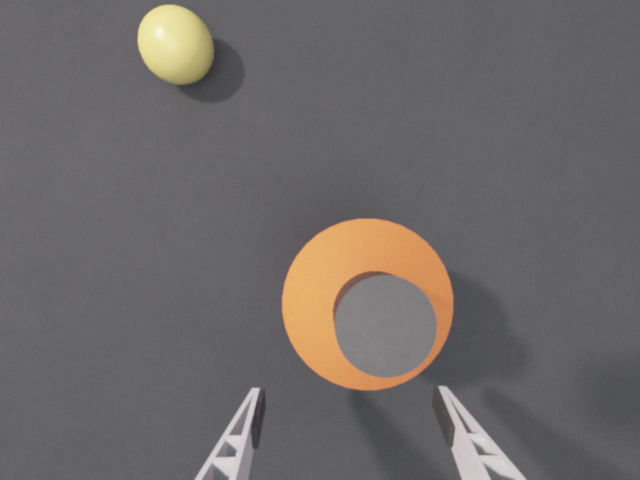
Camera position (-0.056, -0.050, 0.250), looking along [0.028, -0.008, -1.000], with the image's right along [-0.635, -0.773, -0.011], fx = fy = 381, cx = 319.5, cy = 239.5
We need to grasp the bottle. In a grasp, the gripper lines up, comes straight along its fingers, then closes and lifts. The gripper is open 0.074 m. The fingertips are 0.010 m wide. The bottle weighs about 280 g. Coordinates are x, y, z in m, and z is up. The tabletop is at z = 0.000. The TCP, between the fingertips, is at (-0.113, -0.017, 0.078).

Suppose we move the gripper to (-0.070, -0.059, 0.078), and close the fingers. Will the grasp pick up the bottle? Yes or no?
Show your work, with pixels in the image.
Open fingertips: (277, 263) and (442, 260)
Their height above the table: 0.078 m
Way in: clear.
The fingers overlap it by 0.072 m from their tips.
Width at the pads: 0.064 m
Once gripped, the pads press on it about 10° from head-on.
Weight: about 280 g
Center of mass: (357, 291)
The pads can hold that.
Answer: Yes
